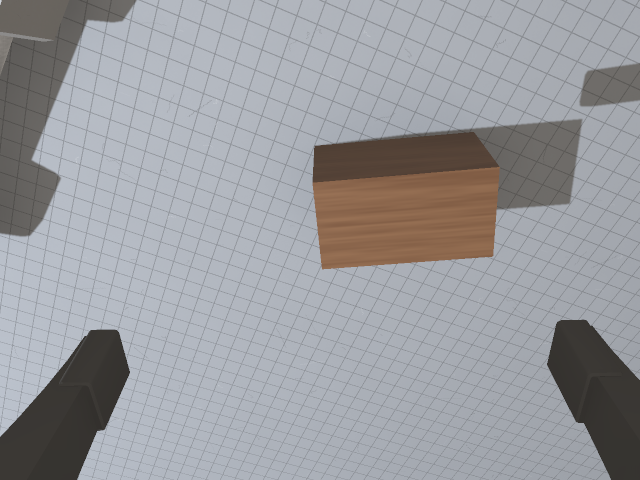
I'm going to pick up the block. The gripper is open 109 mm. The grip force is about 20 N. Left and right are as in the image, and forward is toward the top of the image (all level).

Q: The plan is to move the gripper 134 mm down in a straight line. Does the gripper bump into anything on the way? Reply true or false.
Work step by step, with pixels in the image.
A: Path of the gripper's tip: (336, 347) to (331, 157)
Height above the table: 166 mm to 32 mm
After 118 mm, a finger hits the block at (454, 181).
Answer: true
